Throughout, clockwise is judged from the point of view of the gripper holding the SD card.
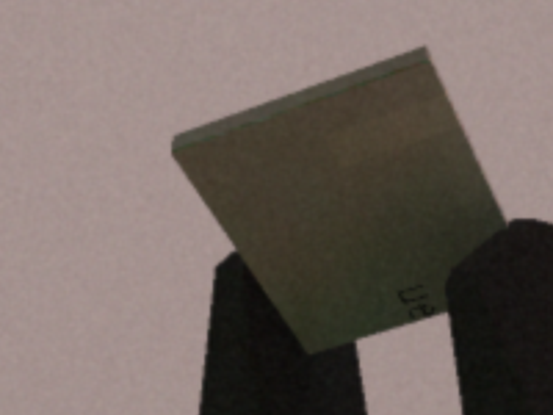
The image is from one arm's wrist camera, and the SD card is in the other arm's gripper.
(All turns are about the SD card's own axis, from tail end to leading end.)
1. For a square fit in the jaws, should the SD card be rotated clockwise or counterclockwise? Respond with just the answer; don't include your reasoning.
counterclockwise
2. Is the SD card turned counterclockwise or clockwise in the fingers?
clockwise
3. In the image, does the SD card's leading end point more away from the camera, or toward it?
toward
